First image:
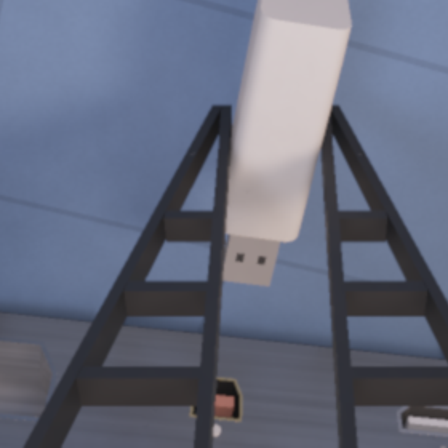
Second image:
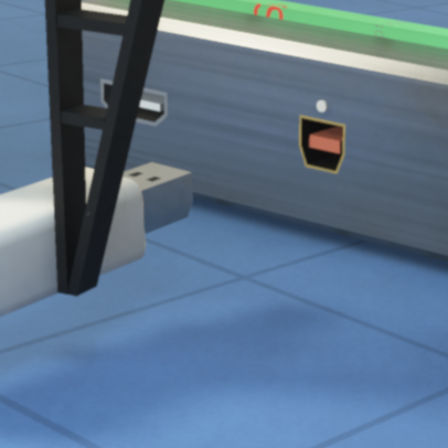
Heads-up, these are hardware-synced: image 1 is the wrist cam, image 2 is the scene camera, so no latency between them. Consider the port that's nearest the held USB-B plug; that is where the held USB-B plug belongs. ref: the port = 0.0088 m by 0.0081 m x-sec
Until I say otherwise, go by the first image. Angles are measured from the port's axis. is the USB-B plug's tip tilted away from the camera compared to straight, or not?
no
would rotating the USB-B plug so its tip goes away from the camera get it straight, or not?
yes
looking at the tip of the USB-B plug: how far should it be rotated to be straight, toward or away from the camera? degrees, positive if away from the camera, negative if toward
+3°
